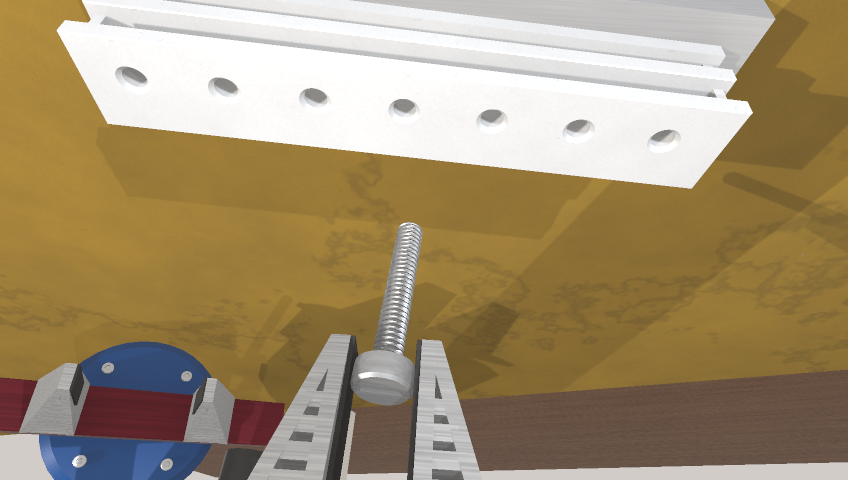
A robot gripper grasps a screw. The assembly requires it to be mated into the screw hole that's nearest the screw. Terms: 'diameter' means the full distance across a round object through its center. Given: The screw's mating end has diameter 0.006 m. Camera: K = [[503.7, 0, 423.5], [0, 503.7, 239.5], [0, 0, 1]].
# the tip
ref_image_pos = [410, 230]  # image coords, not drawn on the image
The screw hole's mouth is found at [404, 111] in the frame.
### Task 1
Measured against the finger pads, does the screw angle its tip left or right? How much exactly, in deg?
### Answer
right, 3°

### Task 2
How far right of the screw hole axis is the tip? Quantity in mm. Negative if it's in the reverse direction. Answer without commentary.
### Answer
4.8

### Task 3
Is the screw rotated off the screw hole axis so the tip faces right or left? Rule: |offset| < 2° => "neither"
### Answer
right

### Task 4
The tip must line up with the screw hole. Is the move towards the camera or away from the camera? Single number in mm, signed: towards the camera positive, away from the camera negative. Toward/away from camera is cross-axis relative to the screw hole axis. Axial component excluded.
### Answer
1.4

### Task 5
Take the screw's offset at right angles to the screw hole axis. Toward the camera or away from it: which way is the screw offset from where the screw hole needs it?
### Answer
Away

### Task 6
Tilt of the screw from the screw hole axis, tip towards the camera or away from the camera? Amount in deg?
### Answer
away, 8°

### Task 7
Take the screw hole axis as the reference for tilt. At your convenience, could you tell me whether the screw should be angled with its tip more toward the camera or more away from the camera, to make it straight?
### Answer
Toward
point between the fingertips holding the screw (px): [387, 349]
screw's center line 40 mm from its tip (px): [381, 387]
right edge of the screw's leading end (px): [422, 232]
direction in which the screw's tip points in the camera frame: [0.11, -0.71, 0.69]
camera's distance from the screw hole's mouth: 14.3 cm
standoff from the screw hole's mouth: 39.0 mm
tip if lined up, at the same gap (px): [390, 224]
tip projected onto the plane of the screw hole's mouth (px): [421, 117]
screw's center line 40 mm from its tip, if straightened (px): [394, 402]
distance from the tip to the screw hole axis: 5.0 mm
